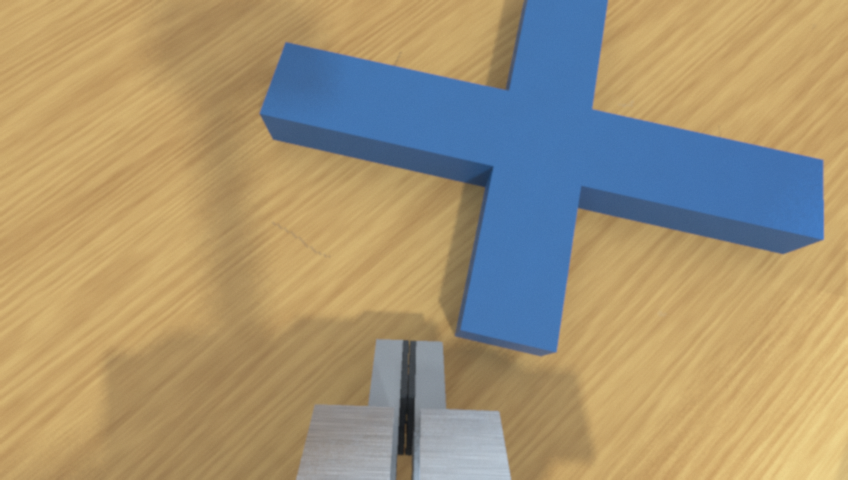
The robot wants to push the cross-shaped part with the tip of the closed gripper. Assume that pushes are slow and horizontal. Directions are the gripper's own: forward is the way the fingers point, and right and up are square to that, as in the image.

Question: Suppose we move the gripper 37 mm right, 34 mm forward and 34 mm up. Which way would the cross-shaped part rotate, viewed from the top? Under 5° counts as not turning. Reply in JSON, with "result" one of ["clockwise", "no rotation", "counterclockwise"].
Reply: {"result": "counterclockwise"}

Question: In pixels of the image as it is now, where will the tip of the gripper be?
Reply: (537, 211)

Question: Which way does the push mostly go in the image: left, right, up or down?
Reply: up

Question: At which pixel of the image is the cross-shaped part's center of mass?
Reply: (537, 149)
